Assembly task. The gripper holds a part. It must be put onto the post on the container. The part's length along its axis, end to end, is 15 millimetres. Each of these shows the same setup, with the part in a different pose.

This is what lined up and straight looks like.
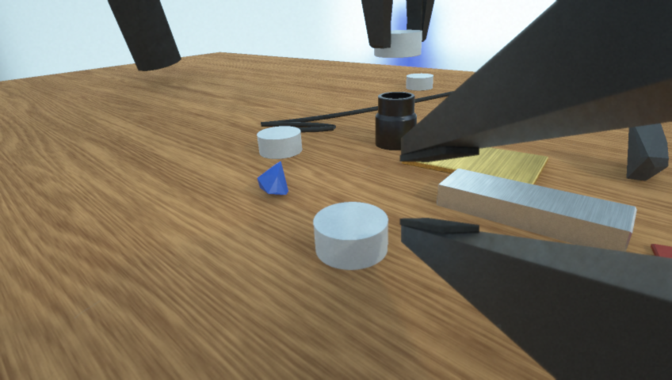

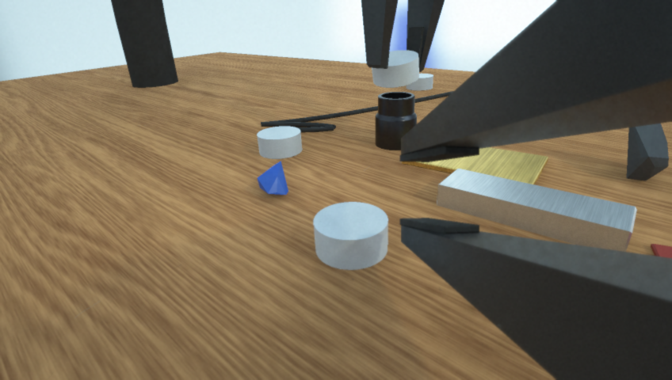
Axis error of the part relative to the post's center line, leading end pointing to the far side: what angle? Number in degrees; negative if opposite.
+10
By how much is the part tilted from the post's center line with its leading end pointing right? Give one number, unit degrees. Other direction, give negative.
+5
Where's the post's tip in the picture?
(396, 95)
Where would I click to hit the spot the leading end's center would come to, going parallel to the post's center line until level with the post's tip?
(395, 96)

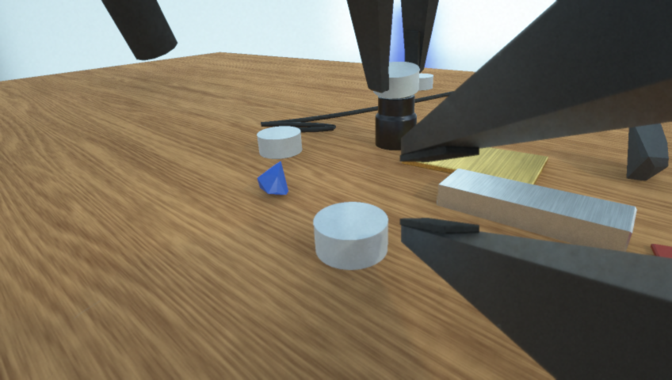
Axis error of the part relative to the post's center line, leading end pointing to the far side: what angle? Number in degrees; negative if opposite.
+10
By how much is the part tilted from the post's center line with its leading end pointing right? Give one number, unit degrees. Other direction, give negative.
+1
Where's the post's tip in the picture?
(396, 95)
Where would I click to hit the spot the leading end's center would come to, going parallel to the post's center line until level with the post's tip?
(395, 96)

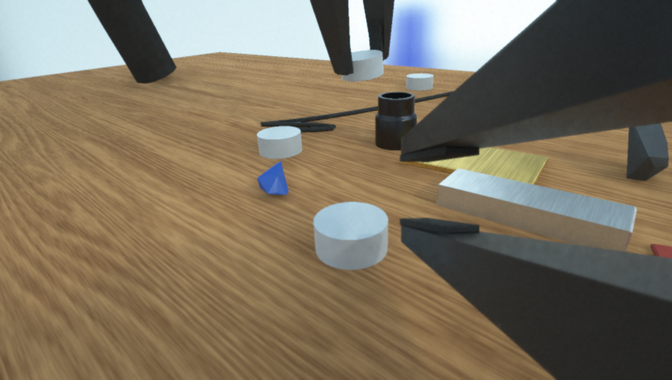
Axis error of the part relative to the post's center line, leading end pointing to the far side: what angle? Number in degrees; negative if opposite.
+5
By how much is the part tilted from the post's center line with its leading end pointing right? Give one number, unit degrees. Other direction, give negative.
+5
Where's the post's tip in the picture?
(396, 95)
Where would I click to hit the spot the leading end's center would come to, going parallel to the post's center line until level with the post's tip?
(362, 91)

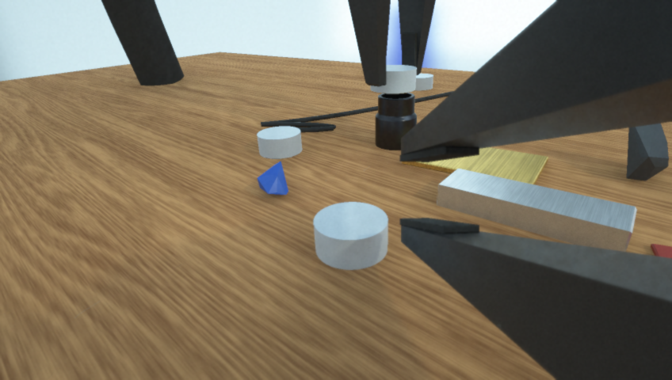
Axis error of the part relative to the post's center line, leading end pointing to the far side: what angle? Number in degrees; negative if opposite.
-1
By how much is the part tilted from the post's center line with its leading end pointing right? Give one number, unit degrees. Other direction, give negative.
-1
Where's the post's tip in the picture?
(396, 95)
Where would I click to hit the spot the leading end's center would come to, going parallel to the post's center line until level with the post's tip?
(392, 95)

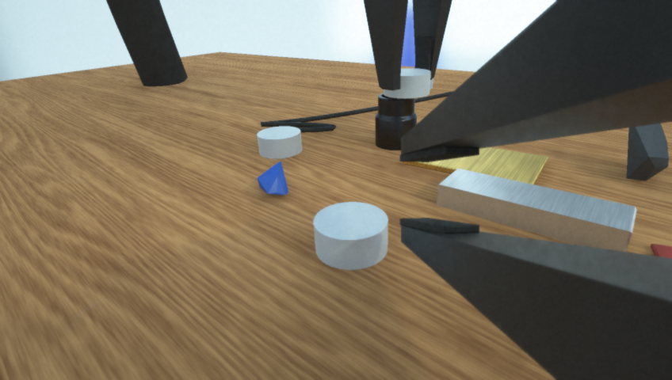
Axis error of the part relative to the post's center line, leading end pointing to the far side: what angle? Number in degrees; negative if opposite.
0
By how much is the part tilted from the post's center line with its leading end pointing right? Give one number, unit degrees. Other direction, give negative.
0
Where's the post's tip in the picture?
(396, 95)
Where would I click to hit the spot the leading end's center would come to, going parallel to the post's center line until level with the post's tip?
(406, 96)

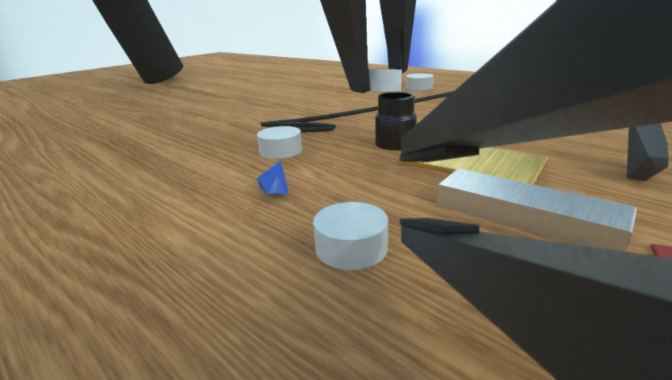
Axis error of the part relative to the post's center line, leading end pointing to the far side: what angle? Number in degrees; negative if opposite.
-10
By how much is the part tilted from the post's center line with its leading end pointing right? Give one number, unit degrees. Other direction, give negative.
-2
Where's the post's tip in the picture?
(396, 95)
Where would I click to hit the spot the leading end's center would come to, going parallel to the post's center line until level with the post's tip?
(378, 95)

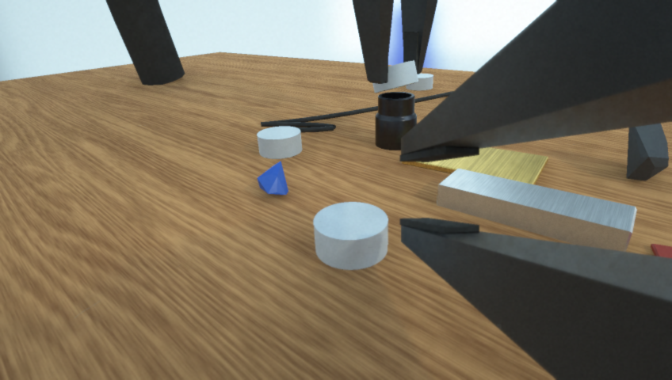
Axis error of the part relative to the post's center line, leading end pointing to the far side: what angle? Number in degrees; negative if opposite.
-12
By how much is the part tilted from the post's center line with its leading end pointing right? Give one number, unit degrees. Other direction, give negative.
+13
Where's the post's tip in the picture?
(396, 95)
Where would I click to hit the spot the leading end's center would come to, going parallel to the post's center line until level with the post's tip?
(396, 94)
